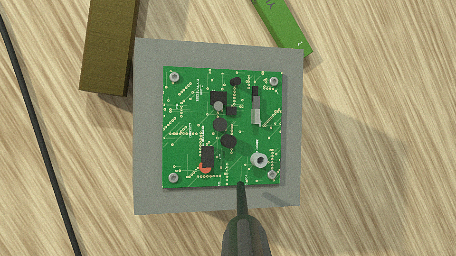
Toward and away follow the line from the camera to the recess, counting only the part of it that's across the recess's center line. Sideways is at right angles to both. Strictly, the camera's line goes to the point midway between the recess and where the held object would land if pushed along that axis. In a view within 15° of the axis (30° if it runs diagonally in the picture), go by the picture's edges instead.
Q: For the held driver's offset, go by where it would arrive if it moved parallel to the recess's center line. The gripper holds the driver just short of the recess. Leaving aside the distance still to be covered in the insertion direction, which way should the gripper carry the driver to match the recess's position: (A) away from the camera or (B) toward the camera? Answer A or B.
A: A
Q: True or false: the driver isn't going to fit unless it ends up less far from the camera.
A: False
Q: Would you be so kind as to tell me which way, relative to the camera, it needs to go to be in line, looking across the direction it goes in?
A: Away from the camera
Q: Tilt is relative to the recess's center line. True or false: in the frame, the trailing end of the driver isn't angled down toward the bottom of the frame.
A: False
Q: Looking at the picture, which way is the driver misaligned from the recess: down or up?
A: Down
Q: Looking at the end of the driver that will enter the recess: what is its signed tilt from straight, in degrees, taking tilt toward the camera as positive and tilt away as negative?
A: -15°
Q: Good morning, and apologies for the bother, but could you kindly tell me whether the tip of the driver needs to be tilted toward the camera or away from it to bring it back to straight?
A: Toward
